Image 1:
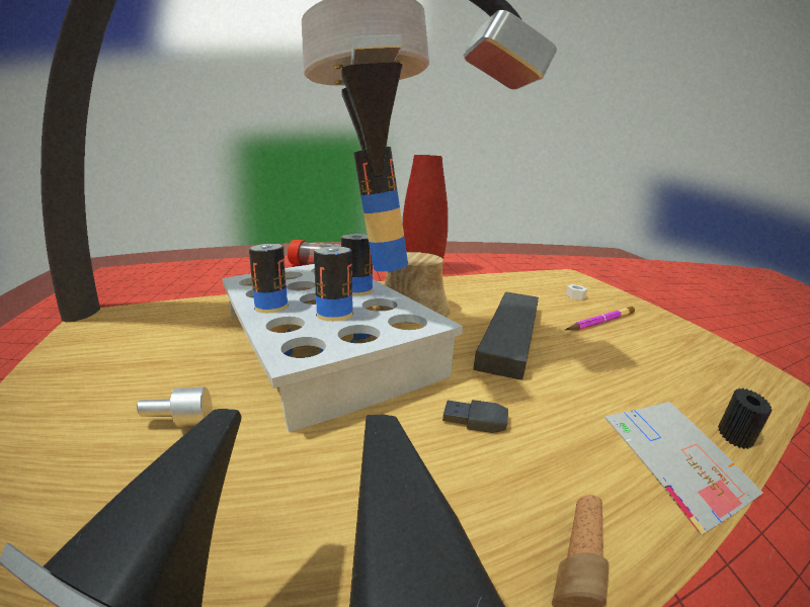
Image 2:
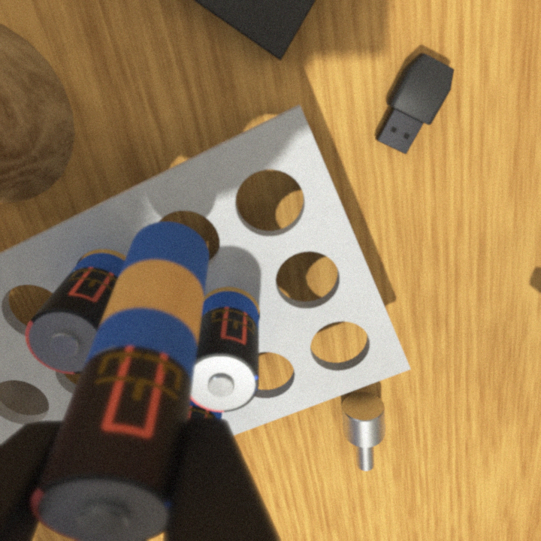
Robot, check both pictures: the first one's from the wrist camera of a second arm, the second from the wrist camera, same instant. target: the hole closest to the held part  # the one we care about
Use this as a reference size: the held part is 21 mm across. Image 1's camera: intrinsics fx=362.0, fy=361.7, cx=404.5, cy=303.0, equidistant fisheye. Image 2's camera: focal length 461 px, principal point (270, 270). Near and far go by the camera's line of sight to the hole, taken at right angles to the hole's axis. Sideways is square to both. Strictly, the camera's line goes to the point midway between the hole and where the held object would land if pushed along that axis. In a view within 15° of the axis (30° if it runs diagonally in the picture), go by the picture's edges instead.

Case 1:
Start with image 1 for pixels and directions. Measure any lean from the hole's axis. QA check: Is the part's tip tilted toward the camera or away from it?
The tip is tilted 1.8° away from the camera.
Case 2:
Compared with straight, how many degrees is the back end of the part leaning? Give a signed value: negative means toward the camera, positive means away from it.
-1.8°
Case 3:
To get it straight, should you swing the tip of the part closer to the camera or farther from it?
closer
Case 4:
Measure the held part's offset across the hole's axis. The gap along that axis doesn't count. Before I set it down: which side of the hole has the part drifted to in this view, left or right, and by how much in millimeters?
Right, 6.4 millimeters
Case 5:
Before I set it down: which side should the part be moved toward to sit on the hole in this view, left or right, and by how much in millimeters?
Left, 6.4 millimeters
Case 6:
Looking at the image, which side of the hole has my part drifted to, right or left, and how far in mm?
Right, 6.4 mm
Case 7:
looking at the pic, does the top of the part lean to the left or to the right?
left
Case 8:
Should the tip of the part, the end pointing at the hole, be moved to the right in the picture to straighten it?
No
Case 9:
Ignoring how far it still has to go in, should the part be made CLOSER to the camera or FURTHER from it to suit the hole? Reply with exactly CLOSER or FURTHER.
CLOSER
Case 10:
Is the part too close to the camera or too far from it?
Too far
